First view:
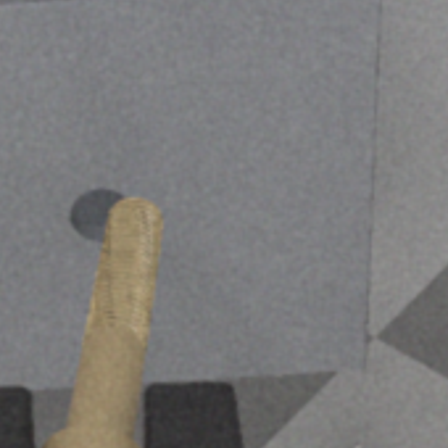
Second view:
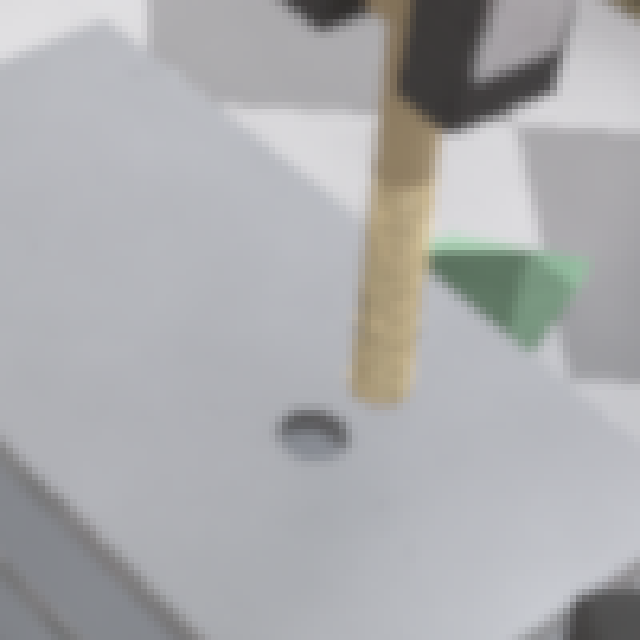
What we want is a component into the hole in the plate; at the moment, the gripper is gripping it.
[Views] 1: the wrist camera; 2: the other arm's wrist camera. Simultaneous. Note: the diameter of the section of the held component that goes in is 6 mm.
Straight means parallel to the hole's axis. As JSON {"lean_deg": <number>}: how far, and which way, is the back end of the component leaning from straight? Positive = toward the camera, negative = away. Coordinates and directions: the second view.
{"lean_deg": -7}

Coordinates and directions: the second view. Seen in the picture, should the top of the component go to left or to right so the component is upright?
right

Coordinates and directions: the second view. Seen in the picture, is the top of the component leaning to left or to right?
left

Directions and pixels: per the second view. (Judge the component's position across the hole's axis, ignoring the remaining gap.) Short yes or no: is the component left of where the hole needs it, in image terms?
No
